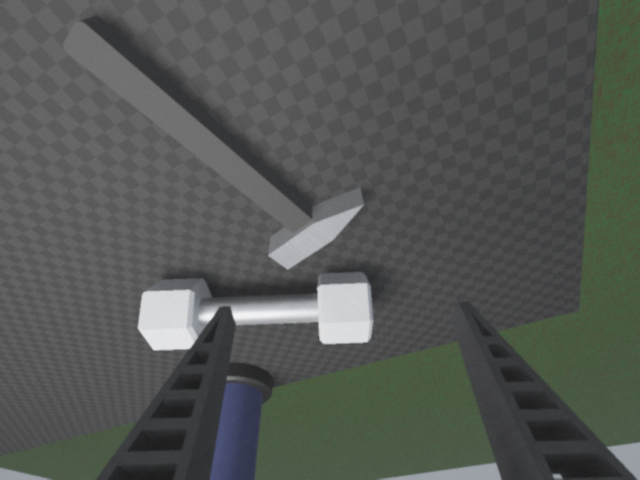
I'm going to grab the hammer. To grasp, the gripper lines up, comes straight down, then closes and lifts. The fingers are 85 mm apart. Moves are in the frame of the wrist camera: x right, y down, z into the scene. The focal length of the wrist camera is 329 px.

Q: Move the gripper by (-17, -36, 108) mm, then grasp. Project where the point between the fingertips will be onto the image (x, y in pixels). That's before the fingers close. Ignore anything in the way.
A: (309, 229)

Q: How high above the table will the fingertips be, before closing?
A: 18 mm

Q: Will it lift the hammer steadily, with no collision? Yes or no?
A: Yes
